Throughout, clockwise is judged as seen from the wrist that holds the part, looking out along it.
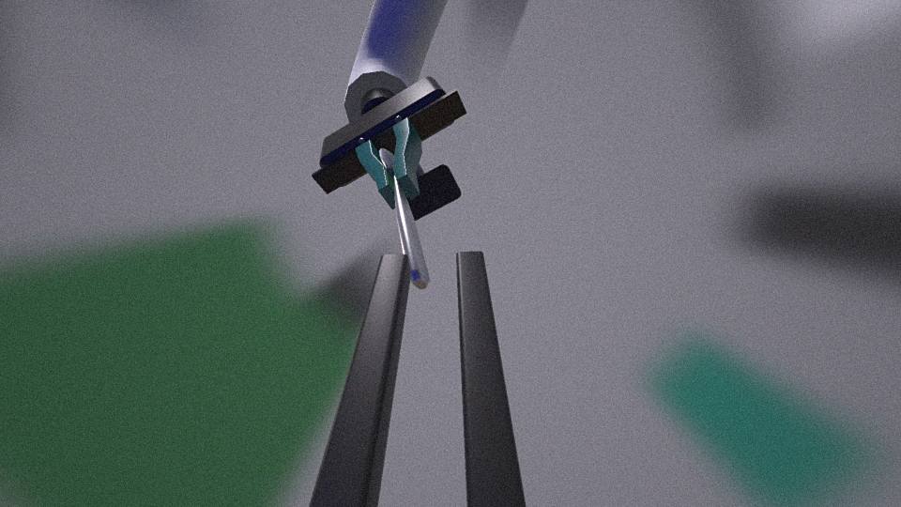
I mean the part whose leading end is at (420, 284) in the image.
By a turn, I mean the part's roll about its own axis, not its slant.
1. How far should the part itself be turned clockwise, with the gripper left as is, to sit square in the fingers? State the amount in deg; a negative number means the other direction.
-11
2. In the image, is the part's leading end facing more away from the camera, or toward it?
toward
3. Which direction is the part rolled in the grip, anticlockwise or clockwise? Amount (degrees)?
clockwise, 11 degrees
